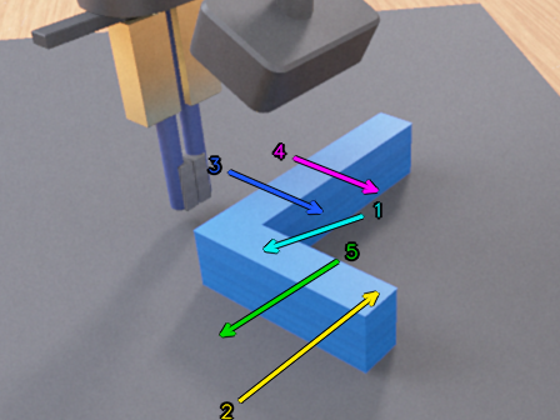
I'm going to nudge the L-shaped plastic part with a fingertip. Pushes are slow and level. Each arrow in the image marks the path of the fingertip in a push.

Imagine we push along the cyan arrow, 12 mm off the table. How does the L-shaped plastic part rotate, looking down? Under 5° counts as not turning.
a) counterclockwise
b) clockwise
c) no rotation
c
